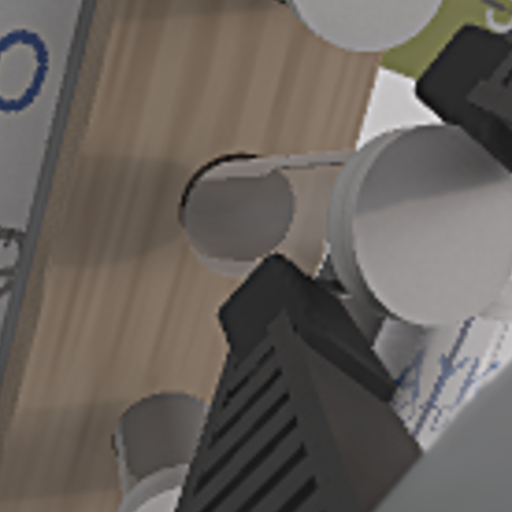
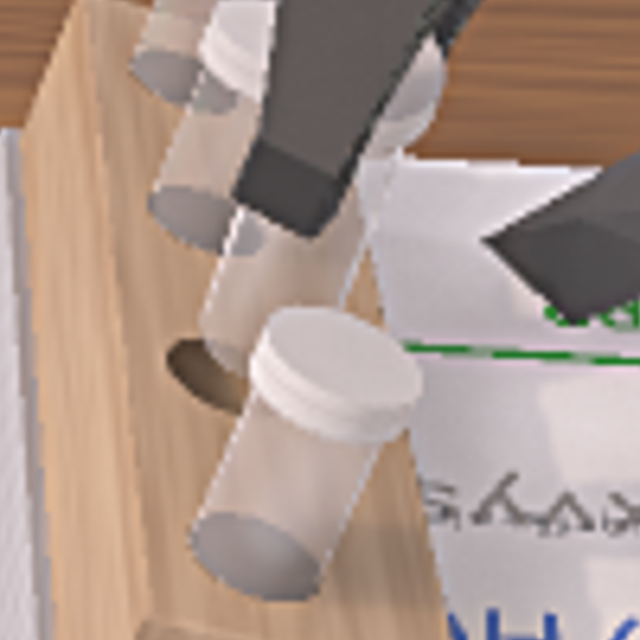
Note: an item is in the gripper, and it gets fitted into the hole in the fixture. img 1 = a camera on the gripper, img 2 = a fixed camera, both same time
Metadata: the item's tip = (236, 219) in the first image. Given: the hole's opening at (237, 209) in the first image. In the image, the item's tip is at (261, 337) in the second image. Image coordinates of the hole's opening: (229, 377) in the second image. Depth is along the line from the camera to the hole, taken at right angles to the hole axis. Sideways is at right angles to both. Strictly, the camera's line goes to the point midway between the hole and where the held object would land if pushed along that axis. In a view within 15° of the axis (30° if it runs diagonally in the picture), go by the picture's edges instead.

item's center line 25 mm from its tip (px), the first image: (319, 221)
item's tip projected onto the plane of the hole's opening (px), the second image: (241, 383)
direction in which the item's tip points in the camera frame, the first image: [-0.23, 0.12, 0.96]
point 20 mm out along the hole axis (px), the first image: (265, 258)
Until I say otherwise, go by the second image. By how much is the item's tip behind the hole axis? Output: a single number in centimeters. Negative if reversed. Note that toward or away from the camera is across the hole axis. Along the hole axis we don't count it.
0.00
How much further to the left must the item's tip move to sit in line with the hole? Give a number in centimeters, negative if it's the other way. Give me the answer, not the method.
0.17
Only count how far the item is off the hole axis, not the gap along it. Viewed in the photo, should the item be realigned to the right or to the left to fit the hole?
Left
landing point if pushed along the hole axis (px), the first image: (227, 203)
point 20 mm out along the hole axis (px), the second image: (287, 242)
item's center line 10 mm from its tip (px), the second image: (280, 285)
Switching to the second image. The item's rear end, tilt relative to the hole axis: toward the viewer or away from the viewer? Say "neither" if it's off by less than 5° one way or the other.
toward
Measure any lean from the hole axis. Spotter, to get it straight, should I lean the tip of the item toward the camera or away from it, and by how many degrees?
Toward the camera, 20°
